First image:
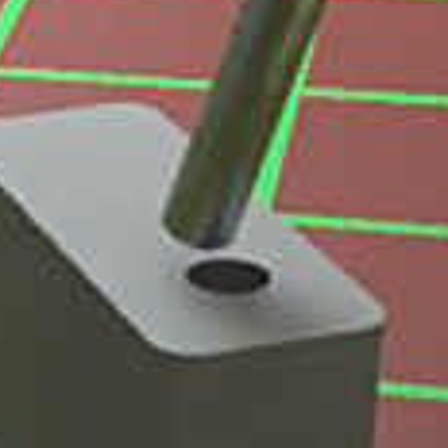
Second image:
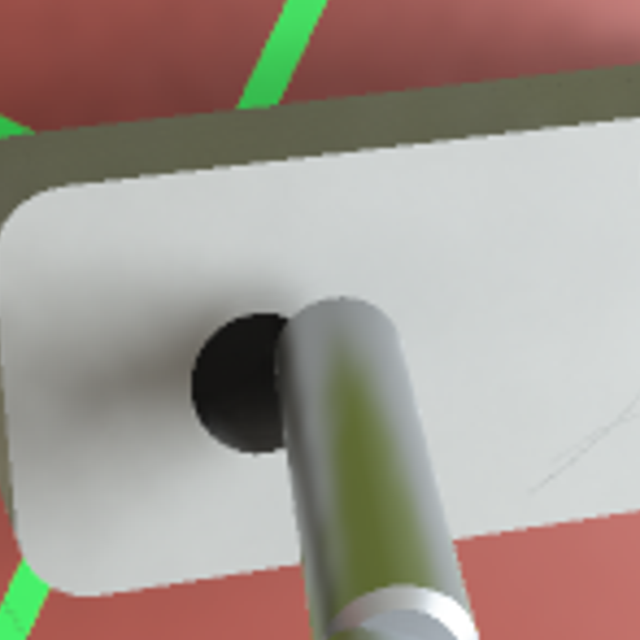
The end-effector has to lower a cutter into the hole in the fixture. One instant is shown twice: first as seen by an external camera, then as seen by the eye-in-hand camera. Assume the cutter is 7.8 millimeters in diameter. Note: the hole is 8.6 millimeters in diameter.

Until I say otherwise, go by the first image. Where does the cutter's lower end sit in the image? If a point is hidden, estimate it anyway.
(194, 234)
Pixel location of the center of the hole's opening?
(228, 276)
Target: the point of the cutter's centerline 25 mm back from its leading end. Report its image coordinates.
(277, 19)
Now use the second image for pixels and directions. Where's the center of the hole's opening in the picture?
(260, 383)
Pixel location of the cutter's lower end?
(337, 352)
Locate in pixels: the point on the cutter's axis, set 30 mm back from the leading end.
(387, 607)
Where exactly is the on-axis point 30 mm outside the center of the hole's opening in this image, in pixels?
(366, 493)
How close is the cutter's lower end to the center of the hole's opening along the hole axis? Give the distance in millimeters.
3.1 mm
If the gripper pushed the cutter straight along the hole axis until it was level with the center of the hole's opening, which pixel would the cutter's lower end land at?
(327, 343)
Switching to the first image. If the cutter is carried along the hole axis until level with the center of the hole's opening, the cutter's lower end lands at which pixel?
(193, 261)
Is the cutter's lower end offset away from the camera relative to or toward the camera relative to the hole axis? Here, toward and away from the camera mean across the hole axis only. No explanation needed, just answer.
Away
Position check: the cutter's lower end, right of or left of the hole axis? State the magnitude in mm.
Left, 3.6 mm
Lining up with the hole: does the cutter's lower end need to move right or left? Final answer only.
Right
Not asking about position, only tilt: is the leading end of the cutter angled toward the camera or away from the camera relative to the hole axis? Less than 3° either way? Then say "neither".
neither
